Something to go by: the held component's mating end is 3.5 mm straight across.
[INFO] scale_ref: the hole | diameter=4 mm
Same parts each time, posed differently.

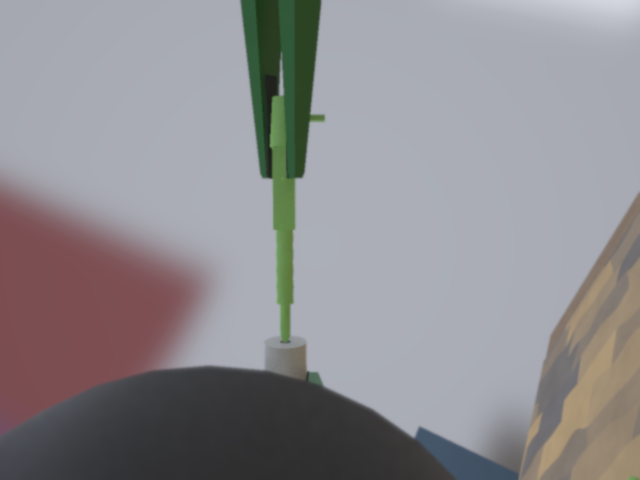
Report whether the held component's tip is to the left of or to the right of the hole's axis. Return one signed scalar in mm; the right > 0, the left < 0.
0.0
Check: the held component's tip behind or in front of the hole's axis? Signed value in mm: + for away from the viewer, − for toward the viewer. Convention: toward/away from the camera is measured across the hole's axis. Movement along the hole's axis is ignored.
0.0

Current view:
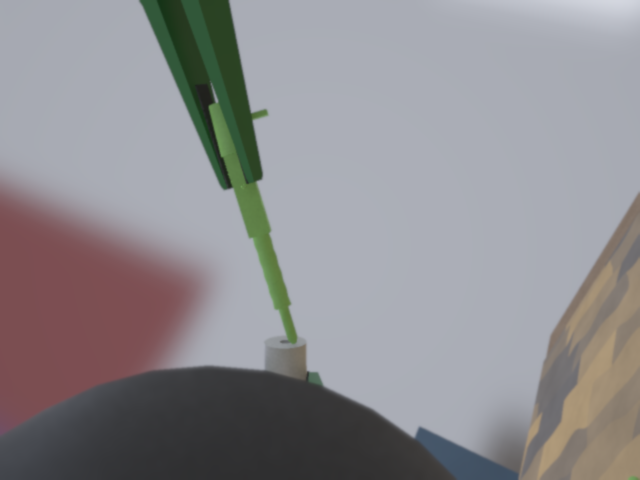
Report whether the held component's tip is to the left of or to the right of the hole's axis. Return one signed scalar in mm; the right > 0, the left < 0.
3.0
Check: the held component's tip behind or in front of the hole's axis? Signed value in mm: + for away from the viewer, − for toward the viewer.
-3.0

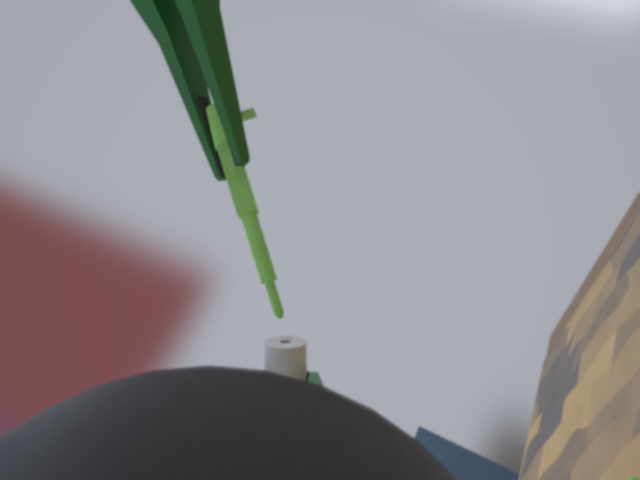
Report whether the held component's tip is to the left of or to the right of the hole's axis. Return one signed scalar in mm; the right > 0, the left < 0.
-1.6
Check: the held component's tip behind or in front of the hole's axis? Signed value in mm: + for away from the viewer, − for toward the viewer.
1.9

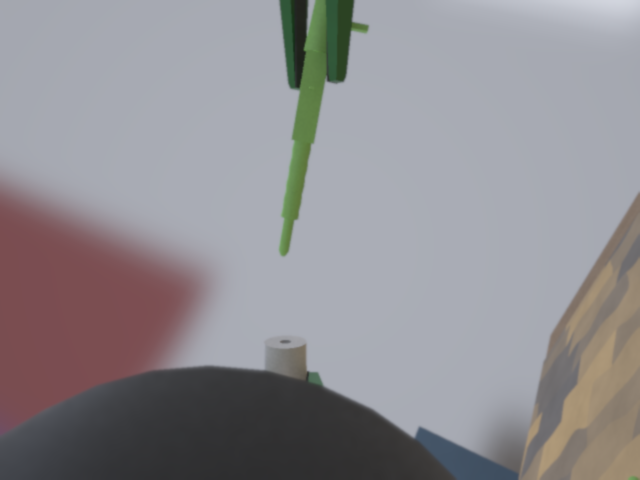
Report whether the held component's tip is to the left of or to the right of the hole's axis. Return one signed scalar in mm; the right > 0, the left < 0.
-0.6
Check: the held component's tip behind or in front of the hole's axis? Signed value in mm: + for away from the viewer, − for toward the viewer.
1.2

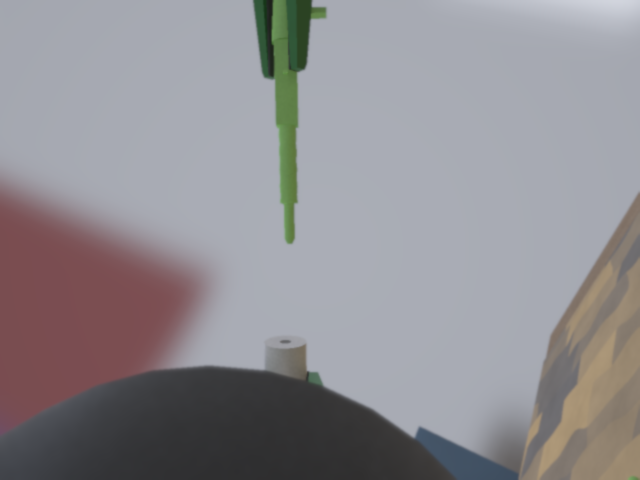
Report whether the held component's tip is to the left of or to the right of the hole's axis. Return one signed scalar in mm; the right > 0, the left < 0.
1.7
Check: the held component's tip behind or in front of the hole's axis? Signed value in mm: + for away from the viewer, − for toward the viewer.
-2.0

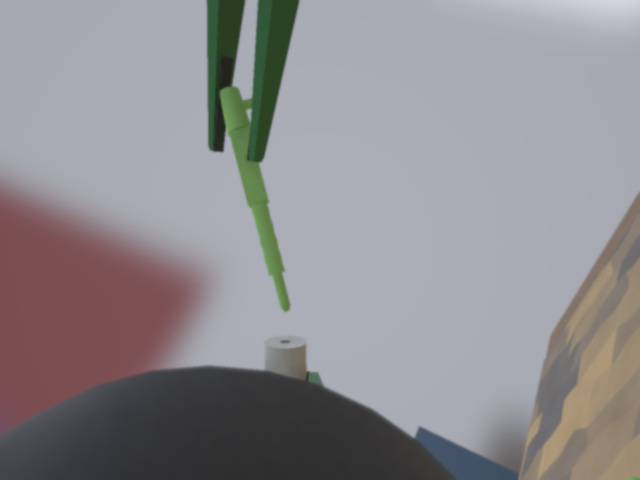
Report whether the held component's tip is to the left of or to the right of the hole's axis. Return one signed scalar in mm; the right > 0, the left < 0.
0.6
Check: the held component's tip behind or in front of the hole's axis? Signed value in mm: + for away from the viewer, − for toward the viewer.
-0.9

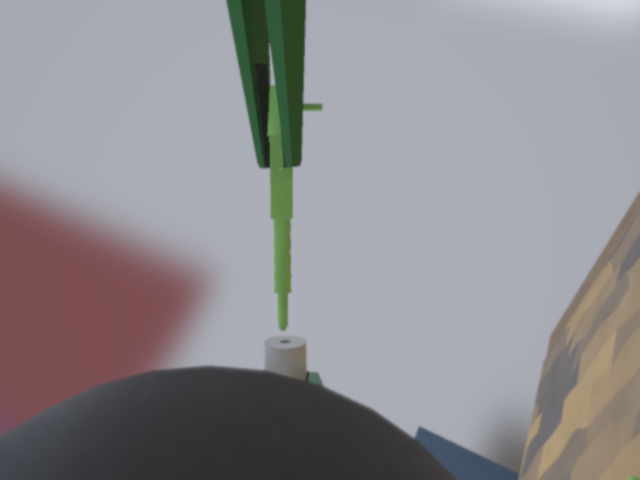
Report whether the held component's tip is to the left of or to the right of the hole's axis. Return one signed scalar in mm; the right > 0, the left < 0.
-0.8
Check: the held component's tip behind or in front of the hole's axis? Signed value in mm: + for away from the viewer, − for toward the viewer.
0.8

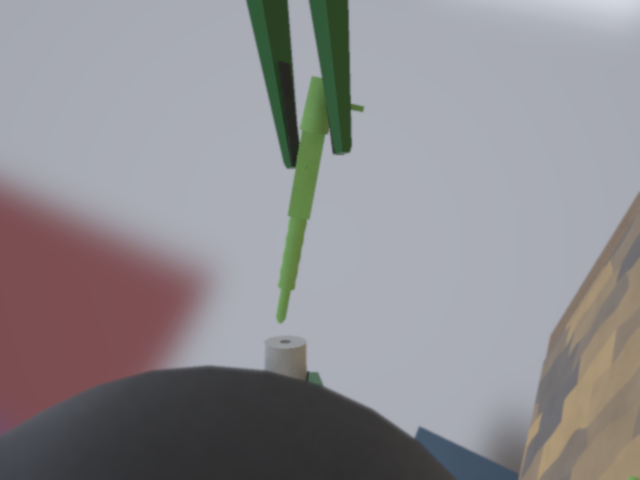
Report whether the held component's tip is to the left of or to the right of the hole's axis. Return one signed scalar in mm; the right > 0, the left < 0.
-1.8
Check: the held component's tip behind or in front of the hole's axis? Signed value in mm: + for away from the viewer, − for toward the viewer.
2.0
